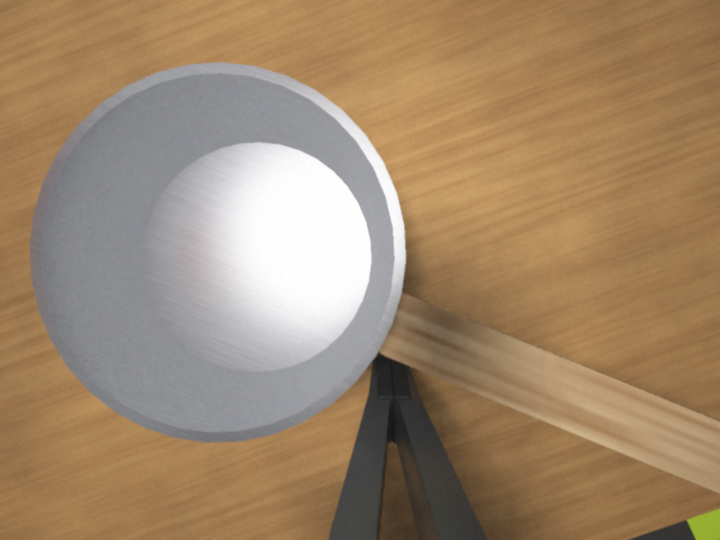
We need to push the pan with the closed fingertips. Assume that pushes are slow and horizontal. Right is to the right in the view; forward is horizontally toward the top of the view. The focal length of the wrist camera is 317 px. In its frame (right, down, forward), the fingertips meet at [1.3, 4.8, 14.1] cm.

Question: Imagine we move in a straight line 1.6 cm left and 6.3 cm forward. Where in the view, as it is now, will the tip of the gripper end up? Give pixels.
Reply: [352, 236]

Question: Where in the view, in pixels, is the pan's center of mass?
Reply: [273, 267]

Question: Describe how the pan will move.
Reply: It slides, and turns counterclockwise by about 25° (seen from above).

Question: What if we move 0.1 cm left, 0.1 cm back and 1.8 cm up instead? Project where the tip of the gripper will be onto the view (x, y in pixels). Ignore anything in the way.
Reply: [390, 397]
